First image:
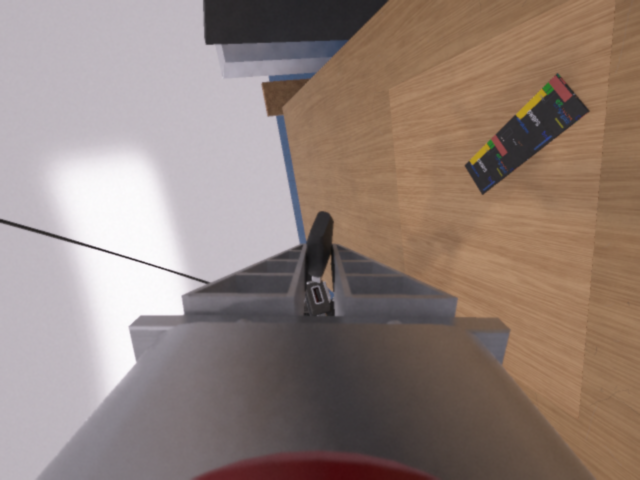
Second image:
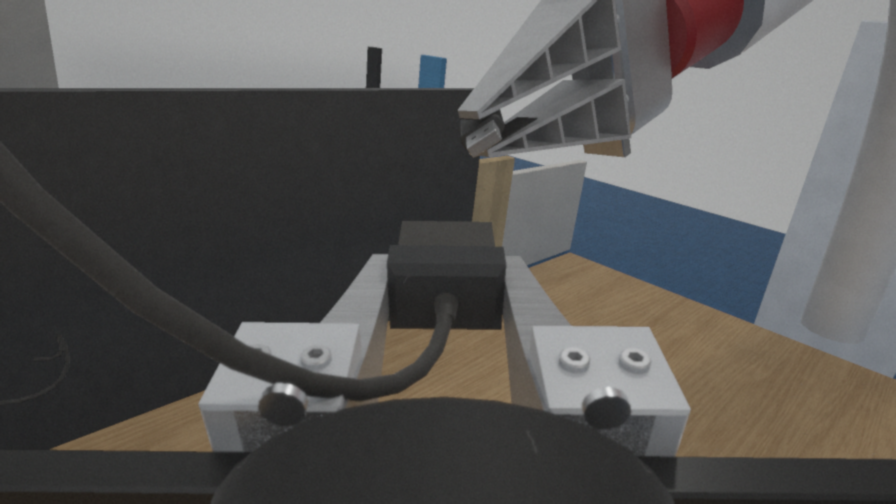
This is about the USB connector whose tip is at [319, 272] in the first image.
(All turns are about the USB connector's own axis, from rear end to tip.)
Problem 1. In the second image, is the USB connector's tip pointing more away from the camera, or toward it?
toward
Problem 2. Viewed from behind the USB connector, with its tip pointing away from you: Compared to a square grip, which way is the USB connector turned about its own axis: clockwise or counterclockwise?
clockwise
